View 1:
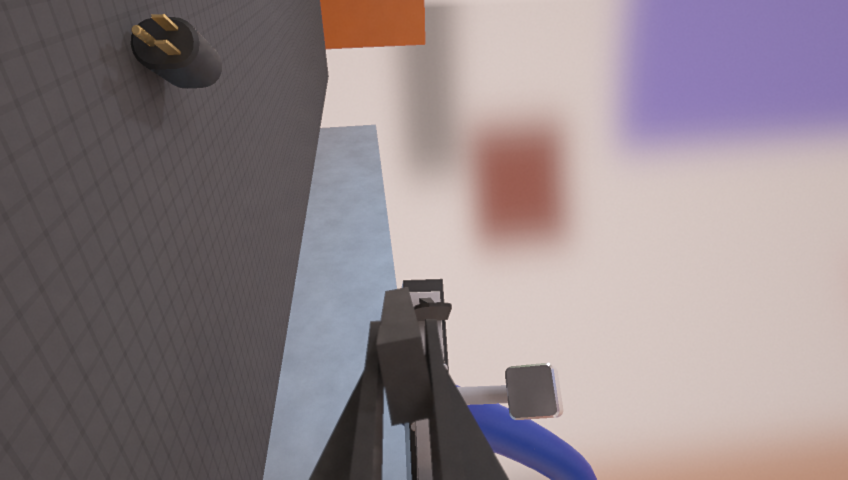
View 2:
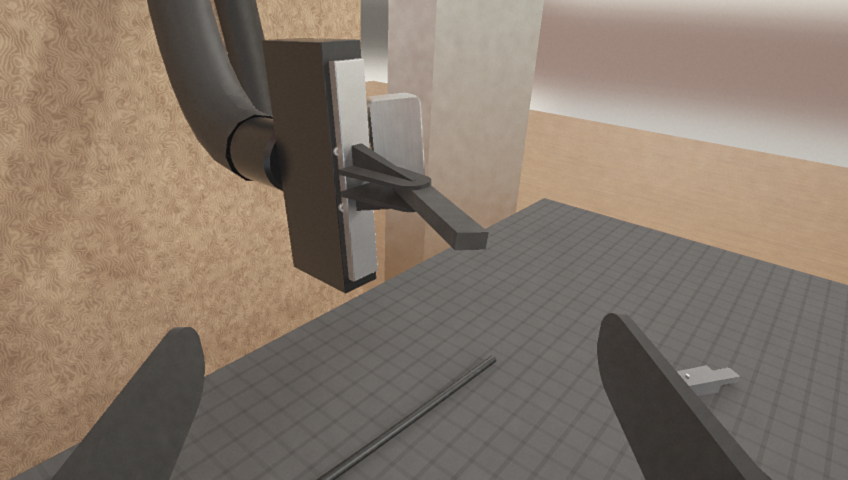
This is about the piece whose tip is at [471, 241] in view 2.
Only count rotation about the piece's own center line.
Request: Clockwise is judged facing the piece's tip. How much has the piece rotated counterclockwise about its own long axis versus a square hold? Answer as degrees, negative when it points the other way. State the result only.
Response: -8.8
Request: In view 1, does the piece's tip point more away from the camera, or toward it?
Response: Away
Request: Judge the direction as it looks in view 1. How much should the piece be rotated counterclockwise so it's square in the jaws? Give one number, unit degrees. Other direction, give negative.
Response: -8.8
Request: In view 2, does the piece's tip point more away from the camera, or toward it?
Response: Toward
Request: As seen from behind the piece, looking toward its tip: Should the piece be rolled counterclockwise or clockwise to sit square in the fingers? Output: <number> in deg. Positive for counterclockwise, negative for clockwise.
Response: -8.8
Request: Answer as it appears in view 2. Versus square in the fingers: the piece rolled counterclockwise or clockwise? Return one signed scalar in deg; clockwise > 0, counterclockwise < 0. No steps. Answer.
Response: 8.8
